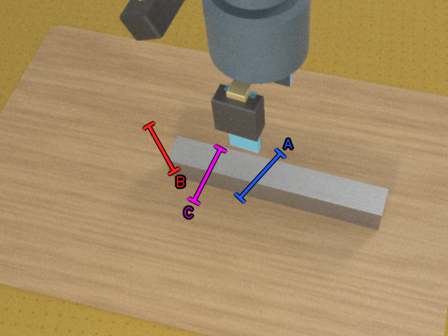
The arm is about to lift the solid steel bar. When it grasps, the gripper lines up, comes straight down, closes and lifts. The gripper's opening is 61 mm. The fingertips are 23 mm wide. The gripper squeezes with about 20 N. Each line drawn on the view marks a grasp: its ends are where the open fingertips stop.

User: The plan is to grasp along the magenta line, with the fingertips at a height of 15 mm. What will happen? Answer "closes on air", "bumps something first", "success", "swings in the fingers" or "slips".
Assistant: swings in the fingers
